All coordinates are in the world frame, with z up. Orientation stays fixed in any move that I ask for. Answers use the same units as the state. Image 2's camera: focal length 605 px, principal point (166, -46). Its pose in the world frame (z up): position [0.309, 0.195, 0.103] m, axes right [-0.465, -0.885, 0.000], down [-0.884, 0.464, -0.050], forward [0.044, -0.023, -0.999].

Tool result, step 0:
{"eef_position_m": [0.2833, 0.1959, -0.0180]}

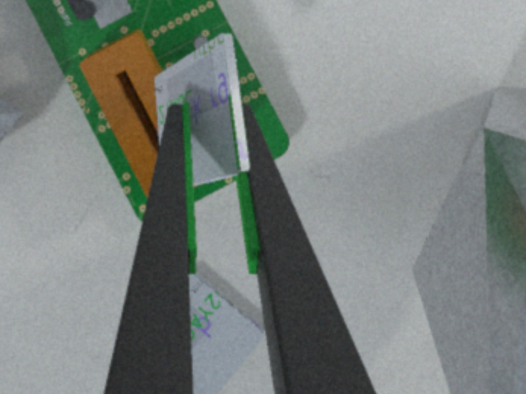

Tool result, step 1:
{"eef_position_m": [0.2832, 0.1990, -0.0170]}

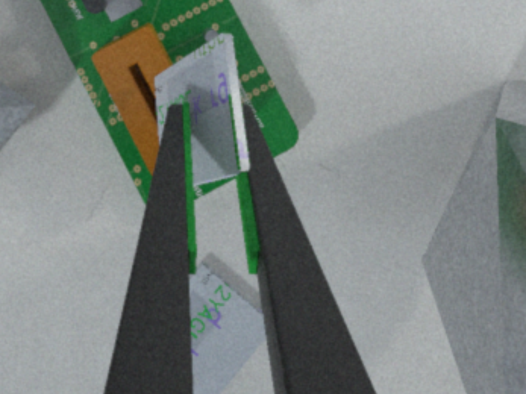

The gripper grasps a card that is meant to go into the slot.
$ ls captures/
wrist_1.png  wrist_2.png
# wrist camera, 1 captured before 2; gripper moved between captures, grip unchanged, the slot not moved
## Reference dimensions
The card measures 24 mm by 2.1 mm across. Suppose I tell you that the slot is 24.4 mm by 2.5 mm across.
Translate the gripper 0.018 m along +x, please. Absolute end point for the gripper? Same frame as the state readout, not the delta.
[0.3012, 0.1990, -0.0170]
